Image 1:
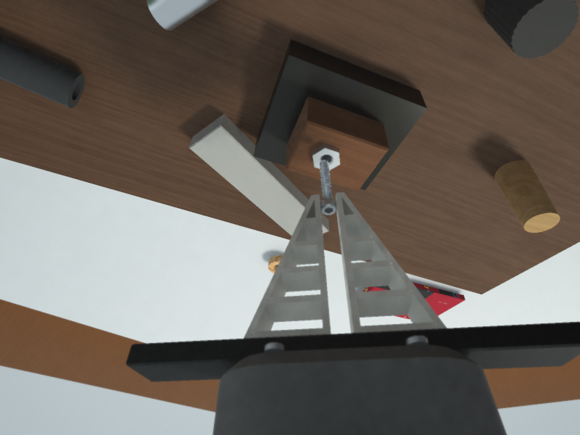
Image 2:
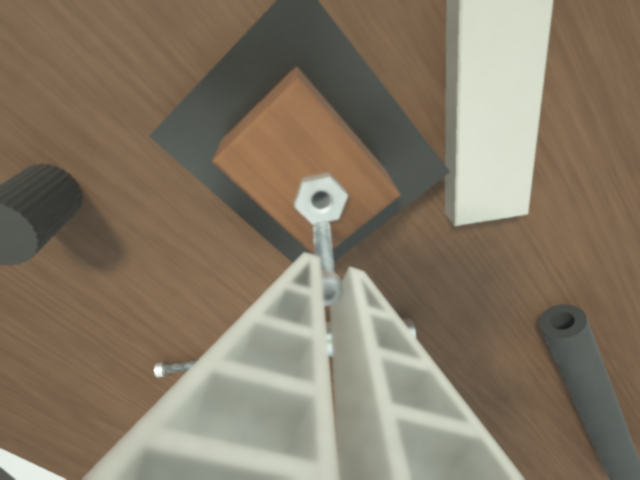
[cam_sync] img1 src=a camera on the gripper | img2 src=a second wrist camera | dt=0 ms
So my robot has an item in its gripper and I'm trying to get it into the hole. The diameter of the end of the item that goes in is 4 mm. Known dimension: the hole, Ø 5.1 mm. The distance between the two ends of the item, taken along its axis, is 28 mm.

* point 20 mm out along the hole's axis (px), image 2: (328, 240)
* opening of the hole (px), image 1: (326, 160)
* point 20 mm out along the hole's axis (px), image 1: (327, 191)
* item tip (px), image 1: (323, 163)
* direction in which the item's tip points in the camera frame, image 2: [-0.03, -0.48, 0.88]
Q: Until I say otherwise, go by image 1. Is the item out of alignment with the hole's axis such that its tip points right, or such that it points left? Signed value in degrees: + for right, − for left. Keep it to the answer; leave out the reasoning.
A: -2.7
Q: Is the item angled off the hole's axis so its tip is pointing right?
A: no
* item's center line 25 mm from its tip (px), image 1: (328, 204)
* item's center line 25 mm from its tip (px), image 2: (325, 284)
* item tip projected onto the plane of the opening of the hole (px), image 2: (319, 215)
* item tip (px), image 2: (321, 226)
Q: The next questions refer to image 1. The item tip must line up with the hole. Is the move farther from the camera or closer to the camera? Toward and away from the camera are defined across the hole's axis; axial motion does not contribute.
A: farther
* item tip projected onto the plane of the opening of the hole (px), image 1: (323, 153)
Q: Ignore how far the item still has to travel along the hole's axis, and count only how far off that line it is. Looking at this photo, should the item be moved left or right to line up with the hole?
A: It should be moved right.
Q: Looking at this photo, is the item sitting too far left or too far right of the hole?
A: It's sitting too far left.
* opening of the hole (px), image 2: (321, 201)
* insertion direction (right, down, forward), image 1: [0.05, -0.76, 0.65]
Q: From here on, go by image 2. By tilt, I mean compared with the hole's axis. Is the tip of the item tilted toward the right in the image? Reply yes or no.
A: yes
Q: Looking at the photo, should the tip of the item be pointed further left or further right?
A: It should be pointed further left.
